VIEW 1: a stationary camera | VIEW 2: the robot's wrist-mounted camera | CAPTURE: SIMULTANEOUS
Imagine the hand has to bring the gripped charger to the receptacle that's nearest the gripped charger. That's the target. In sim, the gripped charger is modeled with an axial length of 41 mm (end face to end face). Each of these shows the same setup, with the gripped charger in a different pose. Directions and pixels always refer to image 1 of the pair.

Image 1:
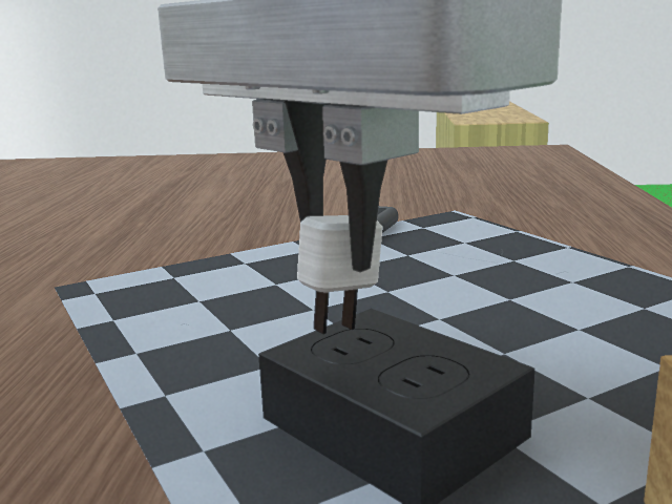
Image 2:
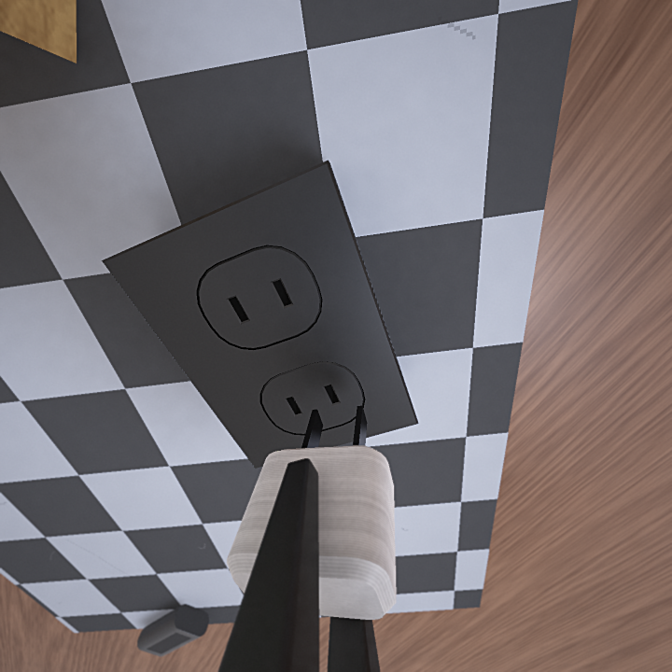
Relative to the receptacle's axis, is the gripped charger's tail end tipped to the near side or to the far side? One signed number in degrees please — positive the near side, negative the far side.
-6
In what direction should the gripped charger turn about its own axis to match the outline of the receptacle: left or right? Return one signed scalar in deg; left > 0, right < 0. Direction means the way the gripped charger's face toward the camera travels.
-7
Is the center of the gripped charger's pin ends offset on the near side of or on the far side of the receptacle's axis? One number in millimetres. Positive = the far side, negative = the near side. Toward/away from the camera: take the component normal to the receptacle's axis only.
-5.5
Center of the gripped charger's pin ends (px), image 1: (334, 329)
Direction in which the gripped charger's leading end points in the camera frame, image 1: [-0.07, 0.98, 0.20]

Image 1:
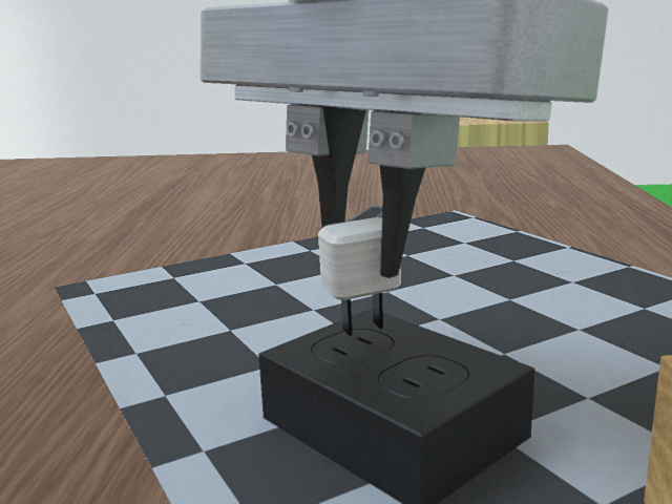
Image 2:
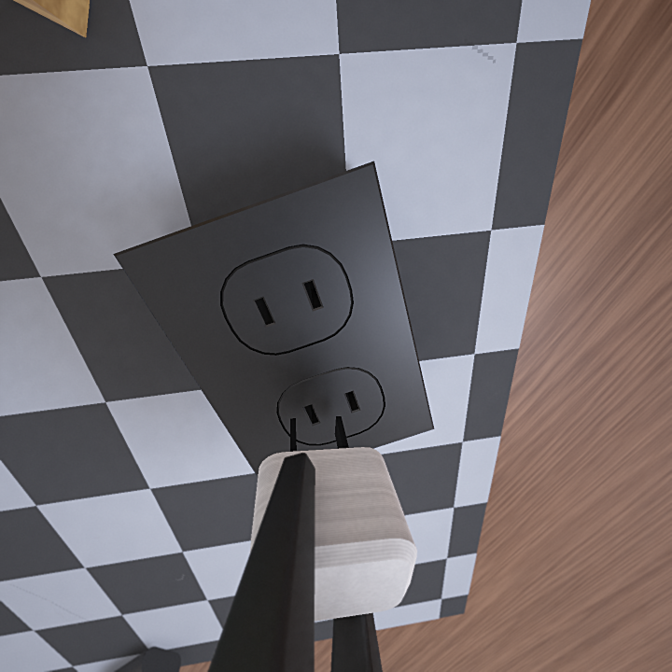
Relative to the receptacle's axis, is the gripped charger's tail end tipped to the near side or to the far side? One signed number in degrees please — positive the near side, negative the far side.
2
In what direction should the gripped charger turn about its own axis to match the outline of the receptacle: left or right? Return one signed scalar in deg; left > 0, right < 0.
-21
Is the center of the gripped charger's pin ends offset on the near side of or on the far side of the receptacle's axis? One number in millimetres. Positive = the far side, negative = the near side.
3.7
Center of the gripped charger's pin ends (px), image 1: (362, 329)
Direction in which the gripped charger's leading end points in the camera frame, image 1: [0.05, 0.94, 0.34]

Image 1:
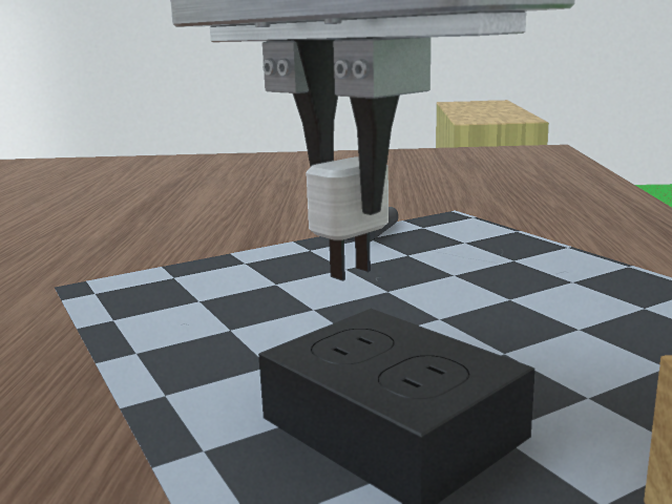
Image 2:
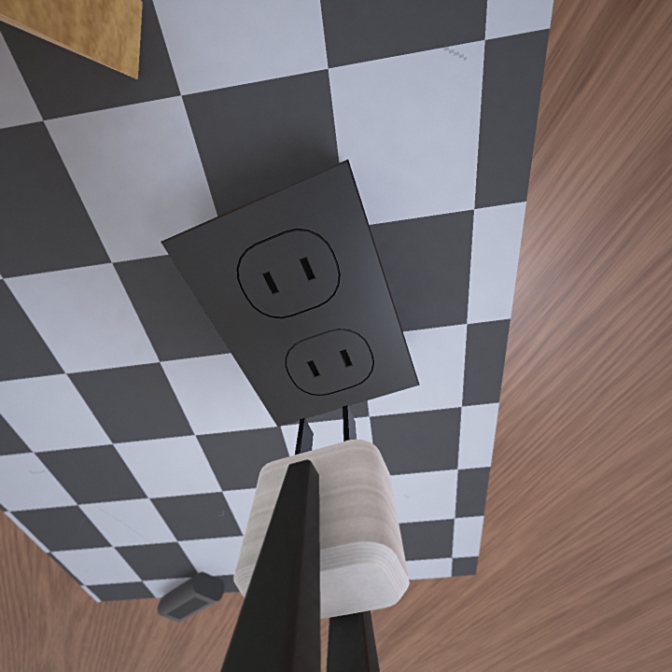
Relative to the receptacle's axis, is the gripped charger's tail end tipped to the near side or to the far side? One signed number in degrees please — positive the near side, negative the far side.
0
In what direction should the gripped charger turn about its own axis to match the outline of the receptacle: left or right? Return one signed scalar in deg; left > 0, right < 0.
0
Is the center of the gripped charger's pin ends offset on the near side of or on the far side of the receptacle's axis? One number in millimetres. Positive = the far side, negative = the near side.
0.0
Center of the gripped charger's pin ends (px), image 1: (350, 274)
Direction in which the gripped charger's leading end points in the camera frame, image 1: [0.04, 0.95, 0.30]
